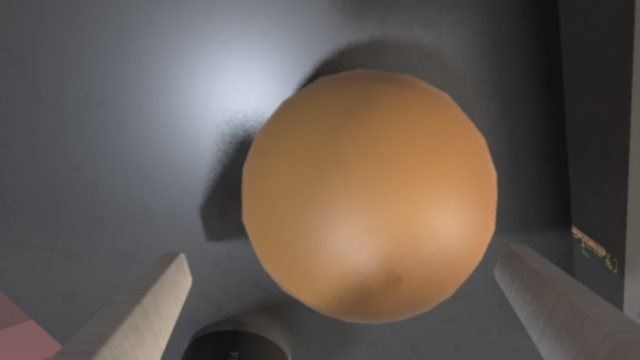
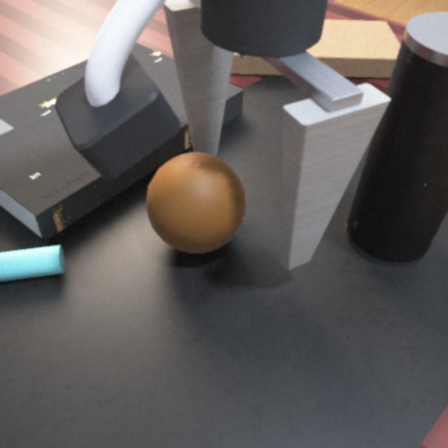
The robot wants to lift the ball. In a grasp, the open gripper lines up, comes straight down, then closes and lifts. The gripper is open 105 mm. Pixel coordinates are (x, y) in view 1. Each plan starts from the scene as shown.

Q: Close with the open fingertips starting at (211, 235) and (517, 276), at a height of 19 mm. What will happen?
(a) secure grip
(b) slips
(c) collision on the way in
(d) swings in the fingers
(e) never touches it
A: b

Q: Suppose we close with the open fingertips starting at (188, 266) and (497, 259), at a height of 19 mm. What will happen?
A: A finger catches its edge, and pushes it aside.

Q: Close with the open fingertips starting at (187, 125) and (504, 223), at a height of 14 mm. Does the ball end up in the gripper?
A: Yes.

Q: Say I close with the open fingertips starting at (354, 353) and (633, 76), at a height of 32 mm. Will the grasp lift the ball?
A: No
